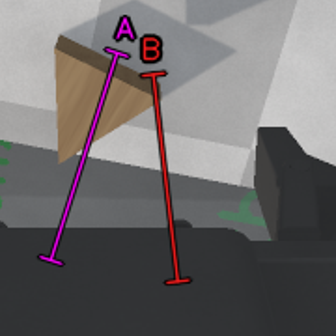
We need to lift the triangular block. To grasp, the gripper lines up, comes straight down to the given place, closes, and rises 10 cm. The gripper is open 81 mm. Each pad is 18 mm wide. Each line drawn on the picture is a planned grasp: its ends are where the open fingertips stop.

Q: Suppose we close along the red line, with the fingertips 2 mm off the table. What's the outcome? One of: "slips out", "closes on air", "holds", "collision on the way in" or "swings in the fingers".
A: collision on the way in
